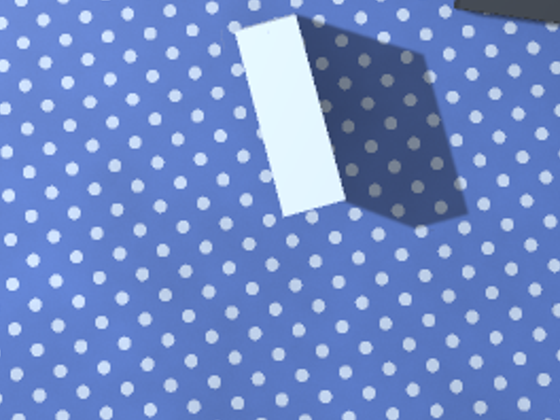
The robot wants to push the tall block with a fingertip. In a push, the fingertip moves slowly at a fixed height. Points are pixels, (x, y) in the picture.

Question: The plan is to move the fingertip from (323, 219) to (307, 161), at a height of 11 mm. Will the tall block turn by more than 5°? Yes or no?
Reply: No

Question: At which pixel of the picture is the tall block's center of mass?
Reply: (289, 104)

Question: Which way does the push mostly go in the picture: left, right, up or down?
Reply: up
